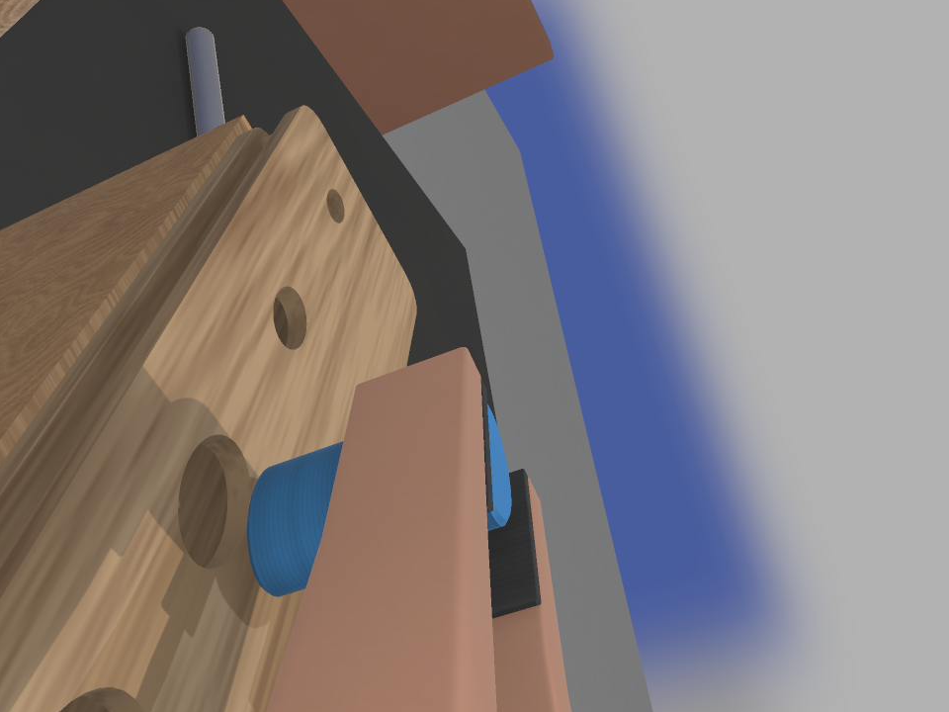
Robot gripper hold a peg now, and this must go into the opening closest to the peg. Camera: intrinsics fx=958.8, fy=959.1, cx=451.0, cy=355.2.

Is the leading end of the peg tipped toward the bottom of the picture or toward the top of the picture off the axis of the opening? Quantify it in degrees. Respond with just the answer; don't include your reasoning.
0°
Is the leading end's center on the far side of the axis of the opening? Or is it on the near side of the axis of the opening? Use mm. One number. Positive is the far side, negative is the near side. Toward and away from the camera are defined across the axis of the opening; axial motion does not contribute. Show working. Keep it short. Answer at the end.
Leading end at (273, 529), opening at (216, 498)
Gap along the axis ≈ 4.0 mm
Pushed straight in, it lands at (247, 538)
Its miss has a component of 17.6 px to the far side
Scale that way ≈ 4.18 px/mm
Offset = 17.6 / 4.18 = 4.2 mm
Answer: +4.2
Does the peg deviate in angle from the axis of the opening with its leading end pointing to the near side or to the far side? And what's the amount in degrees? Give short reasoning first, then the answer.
Leading end at (273, 529)
30 mm back along its center line: (486, 458)
If it were straight, that would be at (482, 461)
The difference has a component of 6.0 px to the far side
At about 2.33 px/mm, that's 6.0 / 2.33 = 2.6 mm
Its tail end leans asin(2.6 / 30) = 5° that way, so its leading end points to the near side
Answer: Near side, 5°
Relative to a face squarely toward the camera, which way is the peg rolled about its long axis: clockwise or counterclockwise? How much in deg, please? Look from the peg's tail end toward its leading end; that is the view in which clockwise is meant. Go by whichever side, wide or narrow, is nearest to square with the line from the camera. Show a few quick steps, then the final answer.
Across its leading end, its midline runs from (251, 497) to (293, 560)
Square to the camera, that would run from (260, 487) to (286, 572)
So it's rolled about 36° counterclockwise
Answer: Counterclockwise, 36°
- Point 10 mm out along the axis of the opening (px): (283, 475)
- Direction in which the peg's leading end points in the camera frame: [-0.92, 0.33, 0.20]
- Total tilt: 5°
